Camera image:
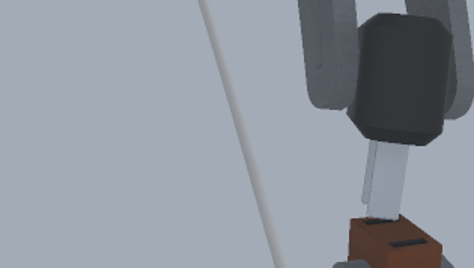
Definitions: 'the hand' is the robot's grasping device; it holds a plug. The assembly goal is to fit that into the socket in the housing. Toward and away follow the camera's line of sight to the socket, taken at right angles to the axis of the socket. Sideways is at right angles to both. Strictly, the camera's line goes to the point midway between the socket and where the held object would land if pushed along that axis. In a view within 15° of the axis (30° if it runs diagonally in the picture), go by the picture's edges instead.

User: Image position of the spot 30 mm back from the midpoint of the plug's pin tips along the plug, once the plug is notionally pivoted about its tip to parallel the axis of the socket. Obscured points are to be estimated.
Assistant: (383, 65)
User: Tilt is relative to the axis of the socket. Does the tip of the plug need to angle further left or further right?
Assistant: Further right
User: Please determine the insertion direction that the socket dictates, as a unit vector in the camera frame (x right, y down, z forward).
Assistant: [0.04, 0.99, 0.14]
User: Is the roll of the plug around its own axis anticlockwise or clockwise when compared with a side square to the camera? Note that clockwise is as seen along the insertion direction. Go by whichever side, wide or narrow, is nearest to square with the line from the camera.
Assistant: Anticlockwise
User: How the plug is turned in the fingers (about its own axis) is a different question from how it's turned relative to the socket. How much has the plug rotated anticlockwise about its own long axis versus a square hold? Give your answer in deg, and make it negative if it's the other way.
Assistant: -23.7
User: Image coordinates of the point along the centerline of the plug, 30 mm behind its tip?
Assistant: (398, 64)
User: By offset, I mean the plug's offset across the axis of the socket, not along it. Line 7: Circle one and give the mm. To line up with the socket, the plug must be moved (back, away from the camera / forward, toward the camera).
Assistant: Forward, toward the camera, 8.1 mm
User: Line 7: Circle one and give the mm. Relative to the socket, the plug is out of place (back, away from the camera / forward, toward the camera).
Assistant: Back, away from the camera, 8.1 mm
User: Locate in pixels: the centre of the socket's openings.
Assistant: (394, 231)
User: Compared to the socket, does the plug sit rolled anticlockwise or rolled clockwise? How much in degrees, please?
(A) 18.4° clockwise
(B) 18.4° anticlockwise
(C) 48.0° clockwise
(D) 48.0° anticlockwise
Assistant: A
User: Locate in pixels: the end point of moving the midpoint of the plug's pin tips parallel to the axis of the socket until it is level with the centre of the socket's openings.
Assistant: (378, 217)
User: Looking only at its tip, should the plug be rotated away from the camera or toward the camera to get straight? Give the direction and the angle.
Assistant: Away from the camera, 7.0°
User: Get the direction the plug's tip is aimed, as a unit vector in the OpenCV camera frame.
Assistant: [-0.10, 0.99, 0.06]
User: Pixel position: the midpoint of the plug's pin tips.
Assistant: (378, 211)
